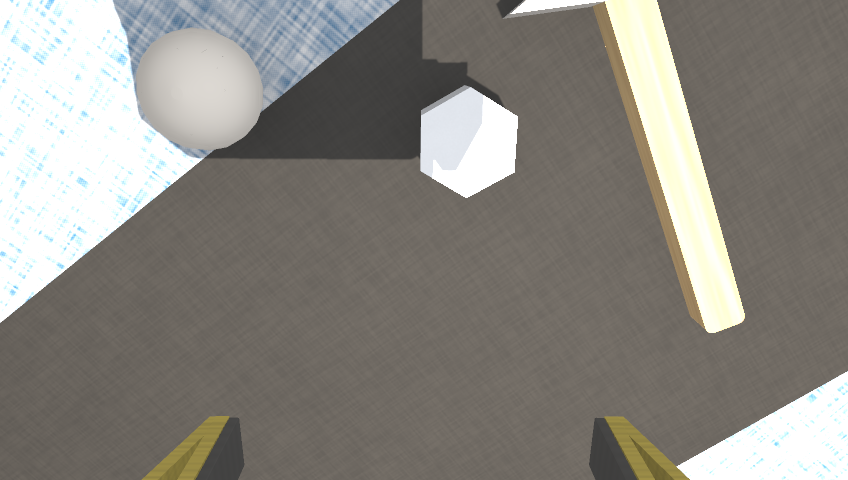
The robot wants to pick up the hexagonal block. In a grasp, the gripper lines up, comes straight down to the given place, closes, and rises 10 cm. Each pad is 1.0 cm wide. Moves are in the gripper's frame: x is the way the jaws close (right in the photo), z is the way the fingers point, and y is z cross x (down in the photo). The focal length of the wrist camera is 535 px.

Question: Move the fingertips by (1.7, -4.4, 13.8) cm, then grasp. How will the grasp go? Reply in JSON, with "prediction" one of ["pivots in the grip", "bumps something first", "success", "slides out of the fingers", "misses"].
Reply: {"prediction": "success"}

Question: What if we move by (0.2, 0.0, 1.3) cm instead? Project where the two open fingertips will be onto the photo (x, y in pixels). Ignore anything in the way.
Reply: (274, 397) and (582, 398)

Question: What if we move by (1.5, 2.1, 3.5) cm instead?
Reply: (355, 418) and (599, 418)

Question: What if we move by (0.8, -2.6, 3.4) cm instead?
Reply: (316, 241) and (592, 242)

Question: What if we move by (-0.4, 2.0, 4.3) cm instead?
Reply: (287, 396) and (519, 397)
